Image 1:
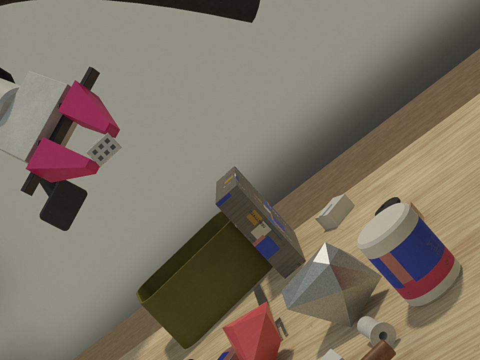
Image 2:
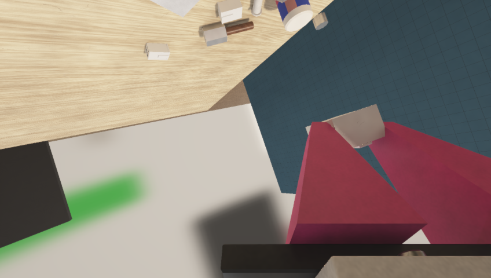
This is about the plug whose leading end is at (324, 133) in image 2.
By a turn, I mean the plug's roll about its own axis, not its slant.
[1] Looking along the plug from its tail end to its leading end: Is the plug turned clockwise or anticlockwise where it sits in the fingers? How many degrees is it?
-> Anticlockwise, 19 degrees

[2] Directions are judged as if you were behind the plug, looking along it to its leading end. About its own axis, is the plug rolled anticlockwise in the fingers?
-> Yes

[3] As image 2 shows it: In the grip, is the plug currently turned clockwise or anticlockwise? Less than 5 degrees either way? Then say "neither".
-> Anticlockwise
